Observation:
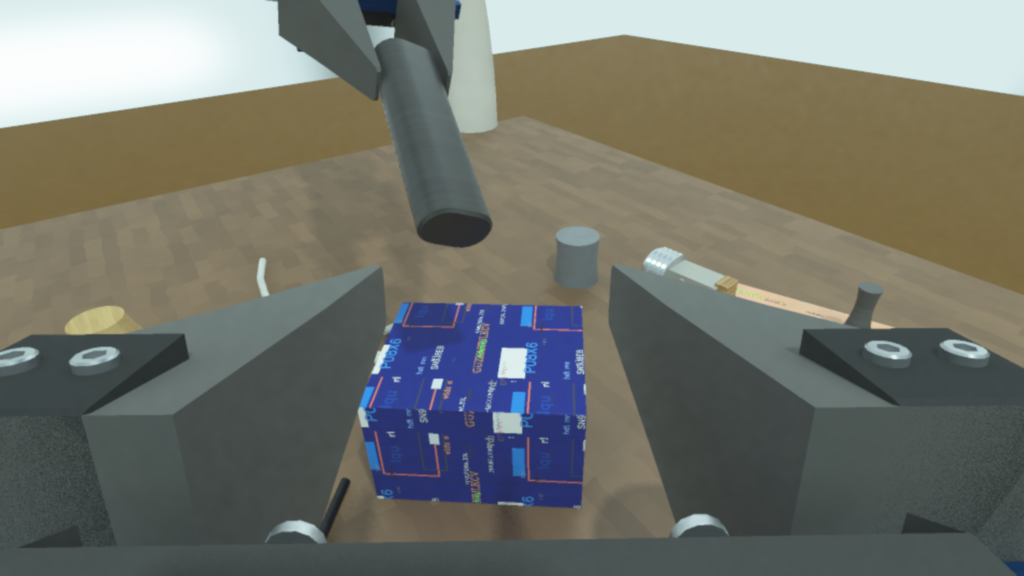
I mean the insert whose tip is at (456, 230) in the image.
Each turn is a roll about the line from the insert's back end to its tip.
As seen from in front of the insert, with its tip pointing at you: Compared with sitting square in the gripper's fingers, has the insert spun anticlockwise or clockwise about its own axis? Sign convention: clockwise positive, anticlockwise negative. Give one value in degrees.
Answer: 17
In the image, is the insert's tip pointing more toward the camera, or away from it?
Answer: toward
